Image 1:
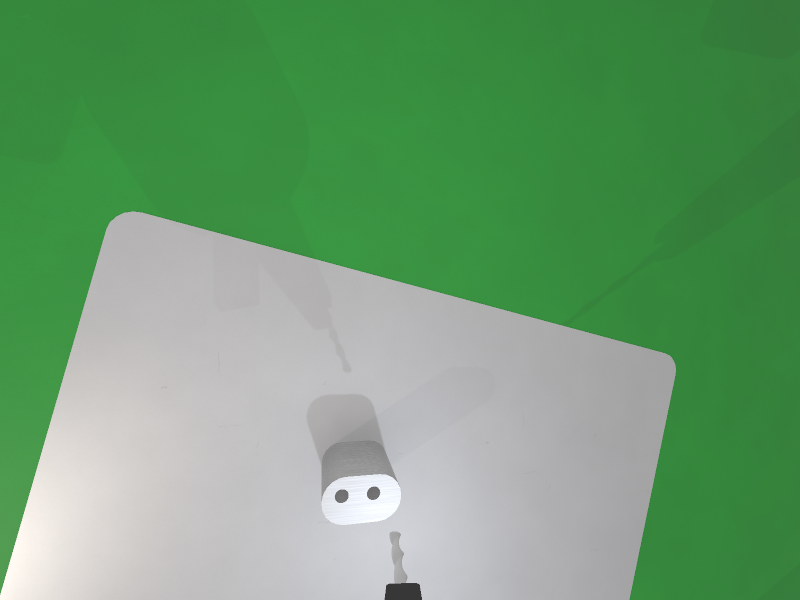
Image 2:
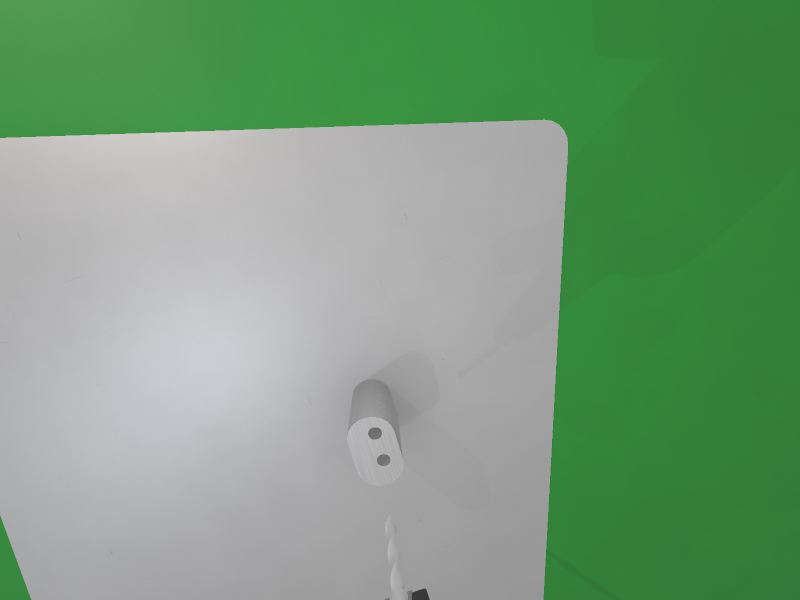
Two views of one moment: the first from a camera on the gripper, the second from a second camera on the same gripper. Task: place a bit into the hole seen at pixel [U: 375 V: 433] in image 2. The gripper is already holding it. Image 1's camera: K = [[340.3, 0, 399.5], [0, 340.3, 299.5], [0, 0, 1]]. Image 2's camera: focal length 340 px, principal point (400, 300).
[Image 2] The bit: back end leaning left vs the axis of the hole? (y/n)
No
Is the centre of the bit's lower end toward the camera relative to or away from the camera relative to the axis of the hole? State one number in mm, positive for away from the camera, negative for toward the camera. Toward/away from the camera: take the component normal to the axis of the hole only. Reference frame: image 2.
+17
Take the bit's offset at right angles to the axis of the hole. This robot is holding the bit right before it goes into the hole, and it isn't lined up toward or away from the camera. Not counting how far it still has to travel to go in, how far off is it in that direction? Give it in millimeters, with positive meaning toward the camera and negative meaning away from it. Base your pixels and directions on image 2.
-17 mm
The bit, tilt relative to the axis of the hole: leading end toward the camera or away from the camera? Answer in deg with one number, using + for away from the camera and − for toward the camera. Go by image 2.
+8
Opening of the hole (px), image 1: (341, 496)
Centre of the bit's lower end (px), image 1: (395, 534)
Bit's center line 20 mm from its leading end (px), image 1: (400, 573)
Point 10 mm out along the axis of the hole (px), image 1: (343, 510)
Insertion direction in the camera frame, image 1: [-0.22, -0.01, 0.98]
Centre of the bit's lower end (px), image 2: (389, 520)
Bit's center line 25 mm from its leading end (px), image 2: (397, 581)
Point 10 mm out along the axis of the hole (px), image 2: (375, 448)
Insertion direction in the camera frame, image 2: [-0.07, -0.22, 0.97]
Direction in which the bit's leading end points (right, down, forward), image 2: [-0.12, -0.07, 0.99]
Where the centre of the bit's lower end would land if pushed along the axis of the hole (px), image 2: (387, 466)
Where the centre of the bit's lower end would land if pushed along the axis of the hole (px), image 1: (382, 491)
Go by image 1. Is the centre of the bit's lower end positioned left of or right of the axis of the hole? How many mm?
Right, 17 mm
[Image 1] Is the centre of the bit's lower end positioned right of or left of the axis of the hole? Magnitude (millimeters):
Right, 17 mm
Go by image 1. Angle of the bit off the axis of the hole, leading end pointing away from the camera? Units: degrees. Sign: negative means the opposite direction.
+6
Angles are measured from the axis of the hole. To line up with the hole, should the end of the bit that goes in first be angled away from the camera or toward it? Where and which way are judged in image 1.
toward
